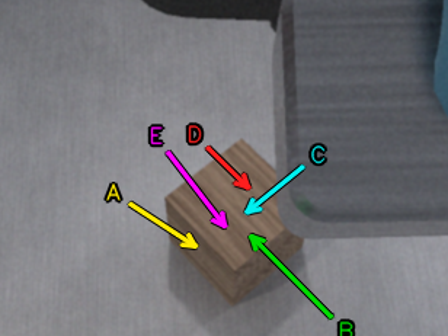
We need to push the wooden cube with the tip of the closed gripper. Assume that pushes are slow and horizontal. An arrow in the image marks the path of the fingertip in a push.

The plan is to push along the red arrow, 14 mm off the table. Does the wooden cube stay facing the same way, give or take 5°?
No.
